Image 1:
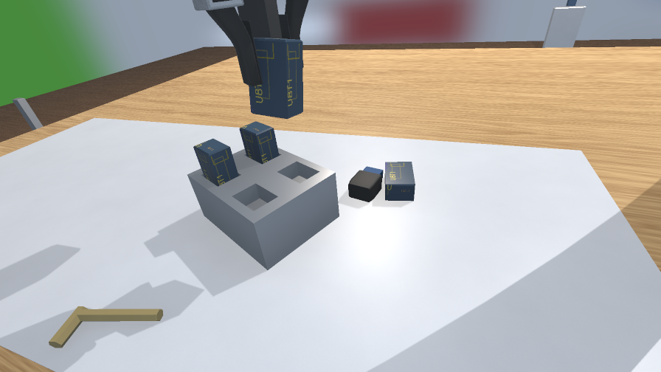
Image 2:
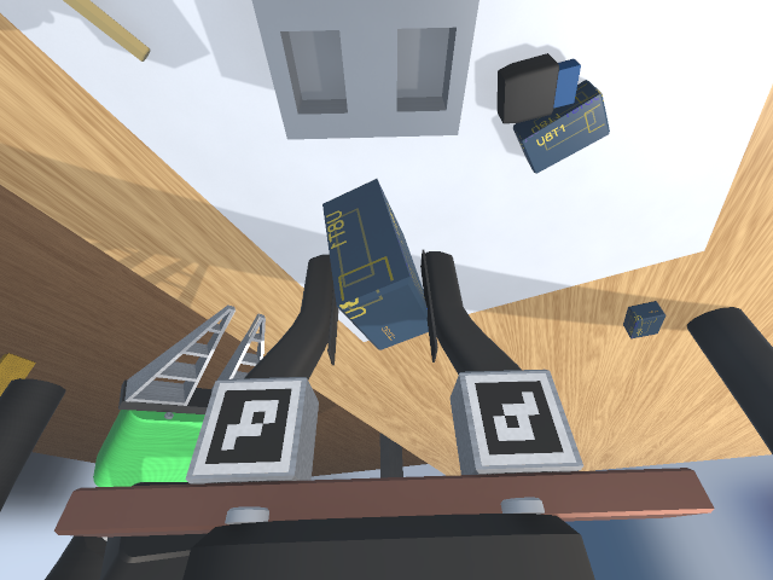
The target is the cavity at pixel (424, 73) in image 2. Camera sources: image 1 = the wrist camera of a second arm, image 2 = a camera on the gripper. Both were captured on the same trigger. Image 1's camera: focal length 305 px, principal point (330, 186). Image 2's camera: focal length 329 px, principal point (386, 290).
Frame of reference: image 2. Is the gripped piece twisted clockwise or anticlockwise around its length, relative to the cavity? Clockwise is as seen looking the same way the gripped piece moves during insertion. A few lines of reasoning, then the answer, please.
Across its tip, its midline runs from (344, 228) to (388, 208)
Matched to the cavity, that would run from (341, 222) to (389, 215)
So it's rolled about 20° anticlockwise
Answer: Anticlockwise
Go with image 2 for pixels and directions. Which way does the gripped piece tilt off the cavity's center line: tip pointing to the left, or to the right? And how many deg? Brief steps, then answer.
Tip at (365, 218)
30 mm back along its center line: (385, 293)
If it were straight, that would be at (364, 296)
The difference has a component of 20.9 px to the right
At about 3.94 px/mm, that's 20.9 / 3.94 = 5.3 mm
Its tail end leans asin(5.3 / 30) = 10° that way, so its tip points to the left
Answer: Left, 10 degrees
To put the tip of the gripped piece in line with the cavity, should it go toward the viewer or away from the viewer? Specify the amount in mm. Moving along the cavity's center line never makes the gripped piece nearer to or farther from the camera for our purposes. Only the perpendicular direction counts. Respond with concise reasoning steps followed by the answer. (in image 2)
Image 2: tip at (365, 218), cavity at (424, 73)
Image 1: tip at (277, 113), cavity at (298, 171)
Let g be the gap along the axis, d the offset away from image 2's camera, and s the offset to the right in image 2
s ≈ -24.1 mm
In image 2 it looks 29.7 mm out along the axis: 0.34 g + 0.91 d + 0.23 s = 29.7
In image 1 it looks 34.4 mm out along the axis: 0.86 g - 0.38 d + 0.34 s = 34.4
Solving: g = 57.2 mm, d = 17.4 mm
Answer: Toward, 17.4 mm
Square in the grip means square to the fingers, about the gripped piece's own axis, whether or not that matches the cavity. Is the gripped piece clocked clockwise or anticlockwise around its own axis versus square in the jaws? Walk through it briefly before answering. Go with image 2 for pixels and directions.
Across its tip, its midline runs from (344, 228) to (388, 208)
Square in the fingers, that would run from (341, 222) to (389, 215)
So it's rolled about 20° anticlockwise
Answer: Anticlockwise
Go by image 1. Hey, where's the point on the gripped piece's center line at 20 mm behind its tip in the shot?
(275, 76)
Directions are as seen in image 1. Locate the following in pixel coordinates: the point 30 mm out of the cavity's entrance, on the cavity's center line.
(292, 135)
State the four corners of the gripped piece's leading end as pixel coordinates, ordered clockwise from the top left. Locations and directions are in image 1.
(253, 113), (268, 108), (300, 113), (287, 119)
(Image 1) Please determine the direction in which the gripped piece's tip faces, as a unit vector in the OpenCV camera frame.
[-0.03, 0.89, 0.45]
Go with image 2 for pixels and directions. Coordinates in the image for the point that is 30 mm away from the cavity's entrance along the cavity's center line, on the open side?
(433, 109)
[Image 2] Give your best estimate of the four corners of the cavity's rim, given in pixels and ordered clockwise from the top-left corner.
(397, 28), (456, 27), (446, 110), (396, 111)
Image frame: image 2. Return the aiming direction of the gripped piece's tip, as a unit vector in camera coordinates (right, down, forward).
[-0.20, -0.76, 0.61]
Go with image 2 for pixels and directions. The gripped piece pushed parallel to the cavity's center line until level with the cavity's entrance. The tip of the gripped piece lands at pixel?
(367, 129)
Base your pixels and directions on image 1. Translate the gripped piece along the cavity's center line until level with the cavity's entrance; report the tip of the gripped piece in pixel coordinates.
(293, 194)
